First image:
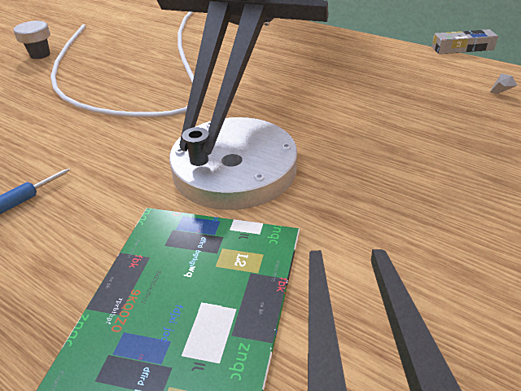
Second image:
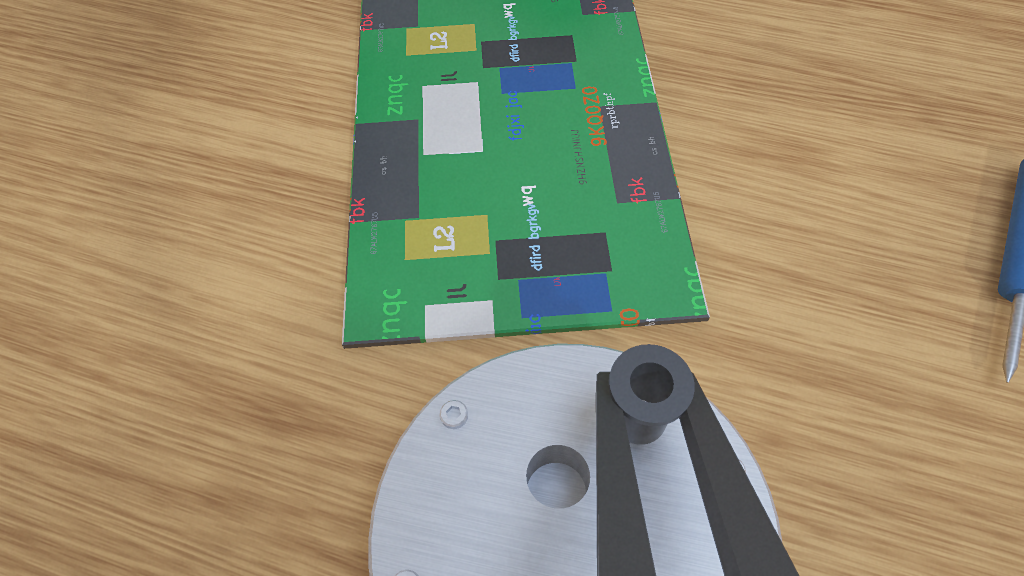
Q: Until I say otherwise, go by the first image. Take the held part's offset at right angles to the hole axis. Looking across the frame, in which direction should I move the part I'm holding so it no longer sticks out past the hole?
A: To the right.
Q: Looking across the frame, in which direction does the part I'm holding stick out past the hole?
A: To the left.
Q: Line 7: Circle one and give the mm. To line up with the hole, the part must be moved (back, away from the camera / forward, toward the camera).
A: Back, away from the camera, 3.0 mm
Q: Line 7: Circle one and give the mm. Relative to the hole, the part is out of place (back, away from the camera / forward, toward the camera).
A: Forward, toward the camera, 3.0 mm
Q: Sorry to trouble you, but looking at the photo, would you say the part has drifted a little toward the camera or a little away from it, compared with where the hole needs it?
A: toward
